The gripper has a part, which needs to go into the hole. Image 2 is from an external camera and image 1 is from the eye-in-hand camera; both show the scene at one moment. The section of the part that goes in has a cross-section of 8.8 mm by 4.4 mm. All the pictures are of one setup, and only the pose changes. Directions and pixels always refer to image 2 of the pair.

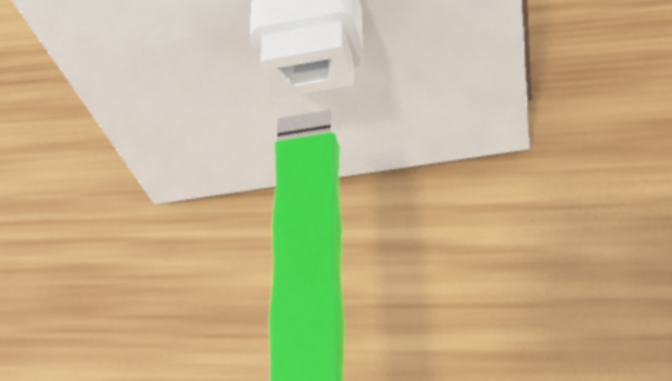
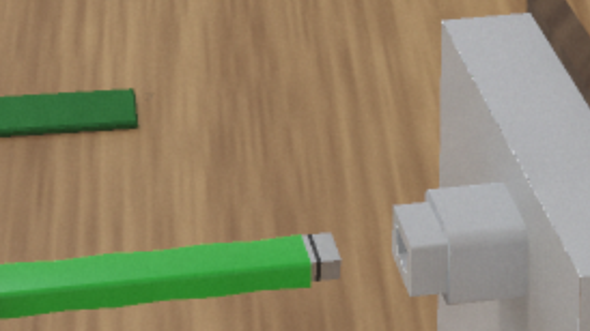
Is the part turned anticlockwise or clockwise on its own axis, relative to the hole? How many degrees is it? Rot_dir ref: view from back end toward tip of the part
0 degrees
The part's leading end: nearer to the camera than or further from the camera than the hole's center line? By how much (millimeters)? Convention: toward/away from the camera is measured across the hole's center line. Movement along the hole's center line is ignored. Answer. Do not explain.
0.1 mm further
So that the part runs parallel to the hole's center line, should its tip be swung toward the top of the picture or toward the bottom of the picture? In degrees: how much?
0 degrees
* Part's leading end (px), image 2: (336, 257)

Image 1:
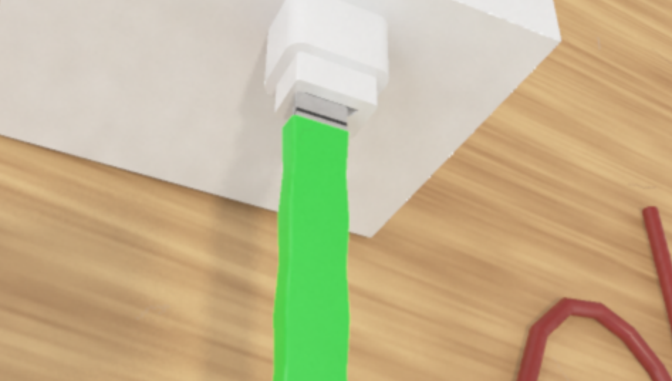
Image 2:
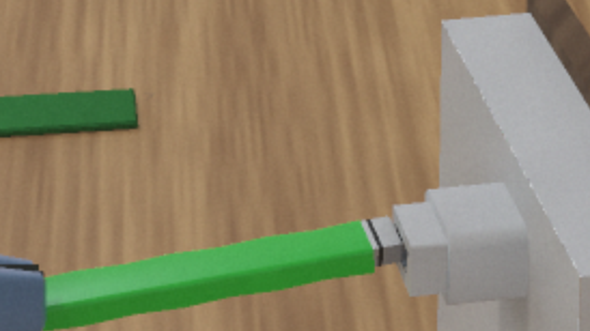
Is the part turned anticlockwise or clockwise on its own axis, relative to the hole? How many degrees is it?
2 degrees clockwise
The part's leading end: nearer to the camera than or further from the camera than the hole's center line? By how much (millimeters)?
1.3 mm further
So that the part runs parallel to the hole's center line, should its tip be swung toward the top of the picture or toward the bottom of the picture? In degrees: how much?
4 degrees down
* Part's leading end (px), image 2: (396, 241)

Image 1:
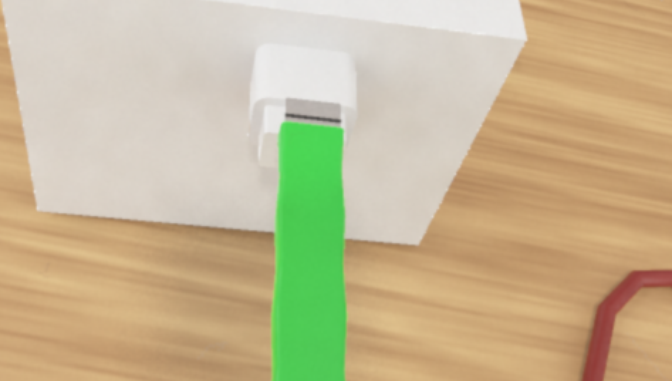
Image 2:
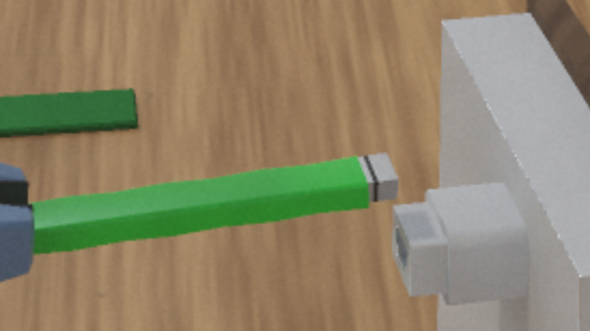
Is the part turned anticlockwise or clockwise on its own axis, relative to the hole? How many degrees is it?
0 degrees
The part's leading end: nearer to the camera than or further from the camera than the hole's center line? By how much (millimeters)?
6.2 mm nearer
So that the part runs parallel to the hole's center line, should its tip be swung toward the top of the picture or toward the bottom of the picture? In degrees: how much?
2 degrees down
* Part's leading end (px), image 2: (393, 177)

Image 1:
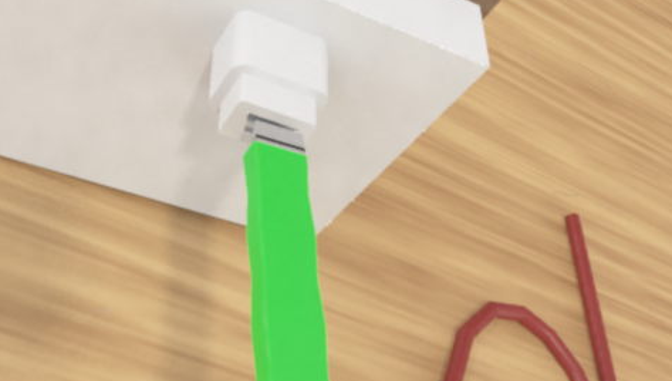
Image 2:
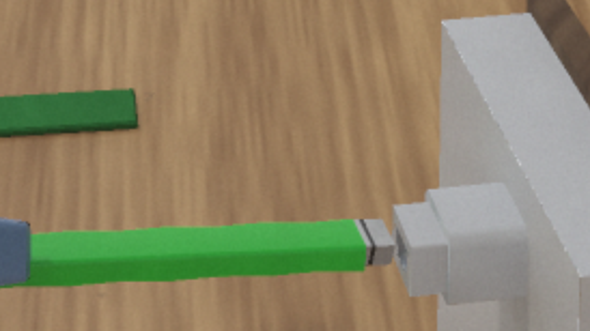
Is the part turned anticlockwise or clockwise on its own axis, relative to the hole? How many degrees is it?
0 degrees
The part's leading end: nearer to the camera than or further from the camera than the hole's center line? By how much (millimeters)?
1.2 mm nearer
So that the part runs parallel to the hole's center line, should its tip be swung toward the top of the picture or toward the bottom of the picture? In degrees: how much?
3 degrees up
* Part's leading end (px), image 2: (387, 243)
